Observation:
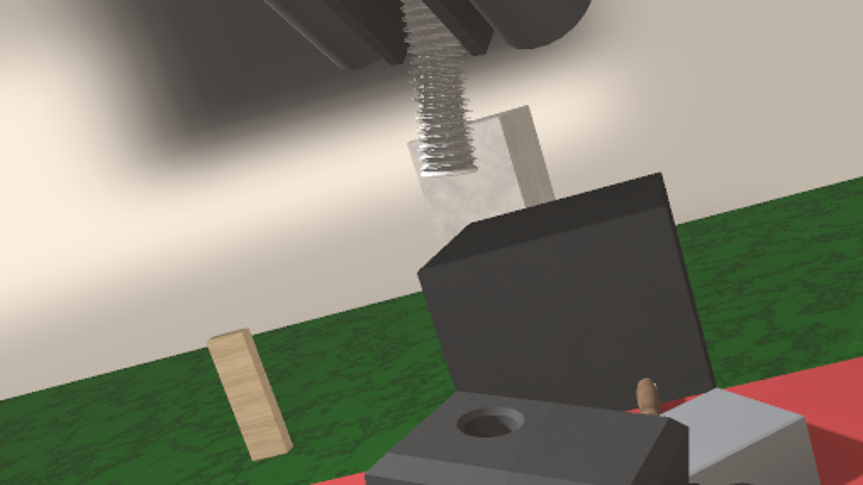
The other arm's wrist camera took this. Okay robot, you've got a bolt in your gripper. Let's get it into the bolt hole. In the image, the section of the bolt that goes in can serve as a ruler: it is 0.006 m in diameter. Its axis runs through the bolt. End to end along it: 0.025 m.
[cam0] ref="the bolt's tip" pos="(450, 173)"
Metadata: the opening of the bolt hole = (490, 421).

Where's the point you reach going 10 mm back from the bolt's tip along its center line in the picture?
(438, 72)

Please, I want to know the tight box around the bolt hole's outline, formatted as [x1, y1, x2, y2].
[462, 409, 518, 434]

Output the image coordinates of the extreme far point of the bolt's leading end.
(450, 171)

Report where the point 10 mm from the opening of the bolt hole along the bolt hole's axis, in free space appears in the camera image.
(484, 340)

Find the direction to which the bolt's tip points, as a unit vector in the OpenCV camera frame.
[0.09, 0.97, 0.22]

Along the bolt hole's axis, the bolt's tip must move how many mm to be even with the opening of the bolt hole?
29.3 mm

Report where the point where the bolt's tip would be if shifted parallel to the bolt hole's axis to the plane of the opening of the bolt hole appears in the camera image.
(471, 434)

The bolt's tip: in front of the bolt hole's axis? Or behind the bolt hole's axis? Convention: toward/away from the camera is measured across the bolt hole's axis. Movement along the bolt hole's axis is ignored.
in front

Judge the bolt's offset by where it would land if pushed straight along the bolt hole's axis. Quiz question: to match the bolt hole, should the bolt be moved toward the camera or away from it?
Away from it

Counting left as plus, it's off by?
2.3 mm

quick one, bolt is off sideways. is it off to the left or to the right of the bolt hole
to the left

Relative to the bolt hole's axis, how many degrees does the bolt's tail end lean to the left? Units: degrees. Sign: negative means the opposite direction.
2

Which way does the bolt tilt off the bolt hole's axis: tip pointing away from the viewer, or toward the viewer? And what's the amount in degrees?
toward, 5°

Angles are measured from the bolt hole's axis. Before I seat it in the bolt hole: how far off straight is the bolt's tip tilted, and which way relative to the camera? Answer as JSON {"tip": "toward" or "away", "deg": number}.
{"tip": "toward", "deg": 5}
